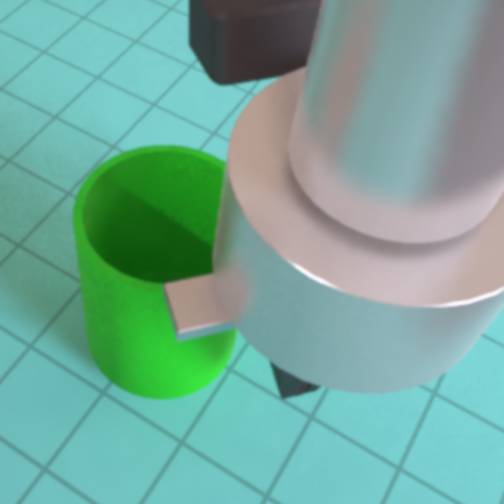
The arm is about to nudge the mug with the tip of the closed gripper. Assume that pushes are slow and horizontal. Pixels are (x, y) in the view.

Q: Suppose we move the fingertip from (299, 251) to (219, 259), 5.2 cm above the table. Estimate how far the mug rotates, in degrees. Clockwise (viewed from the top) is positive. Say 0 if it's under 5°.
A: 0
